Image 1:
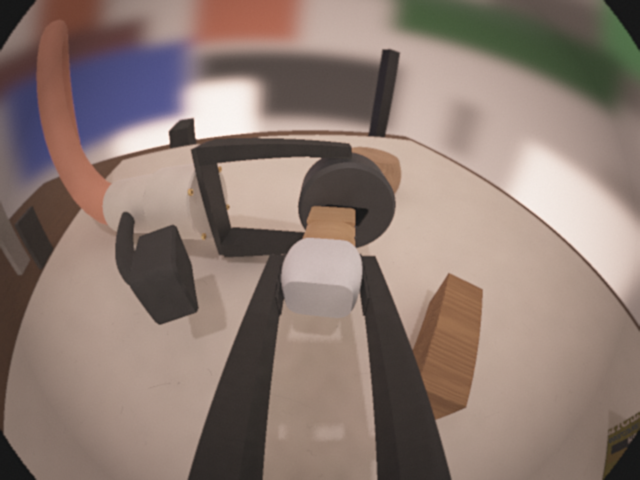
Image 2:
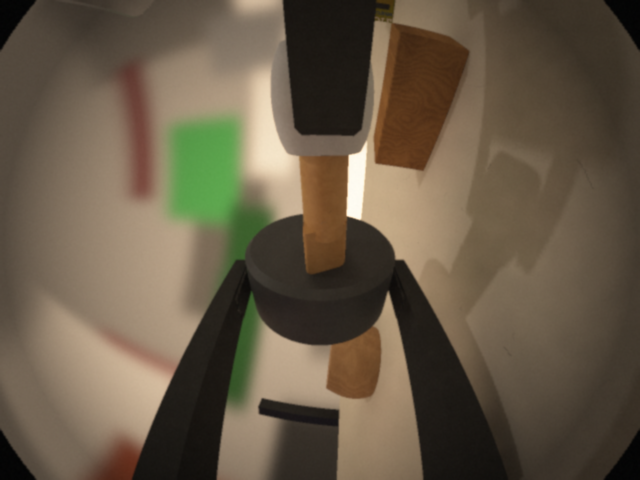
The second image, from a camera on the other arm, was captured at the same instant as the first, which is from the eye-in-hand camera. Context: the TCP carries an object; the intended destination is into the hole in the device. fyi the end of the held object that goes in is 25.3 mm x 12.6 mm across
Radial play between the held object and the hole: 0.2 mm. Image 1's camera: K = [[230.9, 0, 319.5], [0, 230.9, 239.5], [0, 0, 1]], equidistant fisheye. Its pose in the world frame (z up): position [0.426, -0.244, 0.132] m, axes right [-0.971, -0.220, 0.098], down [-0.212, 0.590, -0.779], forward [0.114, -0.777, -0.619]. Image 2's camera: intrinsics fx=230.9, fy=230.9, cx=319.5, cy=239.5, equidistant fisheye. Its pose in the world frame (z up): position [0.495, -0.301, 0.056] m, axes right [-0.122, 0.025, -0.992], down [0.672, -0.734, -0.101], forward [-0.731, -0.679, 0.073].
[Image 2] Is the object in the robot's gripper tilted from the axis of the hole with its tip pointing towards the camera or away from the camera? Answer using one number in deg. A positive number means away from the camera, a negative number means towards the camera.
7
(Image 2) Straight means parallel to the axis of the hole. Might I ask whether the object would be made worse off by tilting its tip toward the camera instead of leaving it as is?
No
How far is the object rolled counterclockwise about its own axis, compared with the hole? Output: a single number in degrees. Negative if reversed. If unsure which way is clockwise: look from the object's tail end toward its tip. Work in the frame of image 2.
6
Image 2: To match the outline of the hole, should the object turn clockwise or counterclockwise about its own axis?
clockwise
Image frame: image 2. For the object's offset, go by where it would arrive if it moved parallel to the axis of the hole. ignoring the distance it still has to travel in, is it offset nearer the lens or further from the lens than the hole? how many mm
nearer the lens, 8 mm
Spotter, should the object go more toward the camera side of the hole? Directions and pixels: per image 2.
No
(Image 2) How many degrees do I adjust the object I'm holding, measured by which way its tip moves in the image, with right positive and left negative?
-2°
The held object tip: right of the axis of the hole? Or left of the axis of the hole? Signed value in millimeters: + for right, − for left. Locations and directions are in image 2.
-1
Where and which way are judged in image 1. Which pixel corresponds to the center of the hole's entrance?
(345, 216)
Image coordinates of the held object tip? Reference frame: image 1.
(333, 216)
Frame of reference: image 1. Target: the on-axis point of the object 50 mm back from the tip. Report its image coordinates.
(322, 273)
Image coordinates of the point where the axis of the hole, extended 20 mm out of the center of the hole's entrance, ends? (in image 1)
(348, 235)
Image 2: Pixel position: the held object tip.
(325, 250)
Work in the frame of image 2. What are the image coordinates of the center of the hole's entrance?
(327, 242)
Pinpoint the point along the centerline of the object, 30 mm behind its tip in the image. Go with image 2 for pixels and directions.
(324, 170)
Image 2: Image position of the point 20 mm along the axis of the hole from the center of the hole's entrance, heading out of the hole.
(329, 194)
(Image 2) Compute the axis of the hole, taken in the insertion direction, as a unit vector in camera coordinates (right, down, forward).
[-0.01, 0.86, 0.51]
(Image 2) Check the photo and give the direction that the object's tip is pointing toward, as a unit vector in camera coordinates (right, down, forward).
[0.03, 0.79, 0.61]
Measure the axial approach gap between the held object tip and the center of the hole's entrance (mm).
2 mm
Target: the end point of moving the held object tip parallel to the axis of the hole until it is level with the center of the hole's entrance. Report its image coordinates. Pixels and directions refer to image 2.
(325, 254)
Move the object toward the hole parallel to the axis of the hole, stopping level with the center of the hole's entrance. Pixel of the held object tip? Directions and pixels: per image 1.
(332, 215)
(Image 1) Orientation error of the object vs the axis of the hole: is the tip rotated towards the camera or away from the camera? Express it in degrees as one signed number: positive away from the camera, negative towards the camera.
3
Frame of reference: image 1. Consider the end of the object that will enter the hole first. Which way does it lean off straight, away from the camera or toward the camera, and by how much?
Away from the camera, 3°
